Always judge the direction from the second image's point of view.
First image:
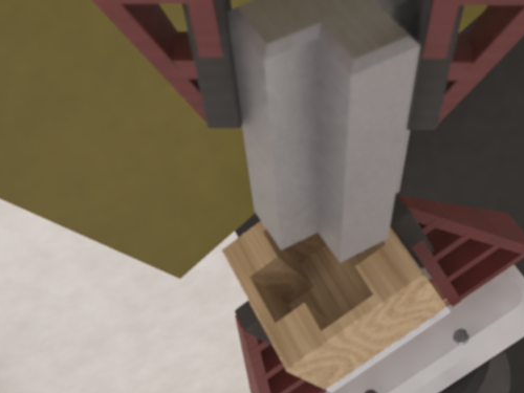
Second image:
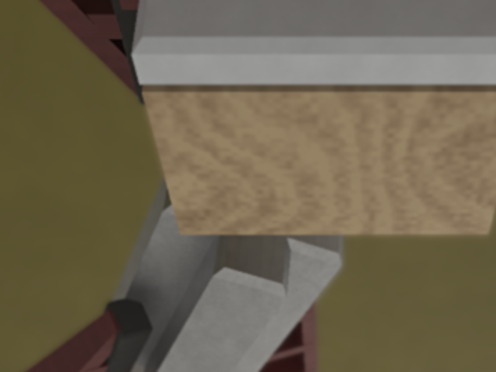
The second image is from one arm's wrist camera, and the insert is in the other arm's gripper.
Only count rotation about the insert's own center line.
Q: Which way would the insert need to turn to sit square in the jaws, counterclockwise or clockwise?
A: counterclockwise
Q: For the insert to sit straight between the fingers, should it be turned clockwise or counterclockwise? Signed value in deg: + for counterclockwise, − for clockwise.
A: +31.4
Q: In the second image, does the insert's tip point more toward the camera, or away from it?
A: toward
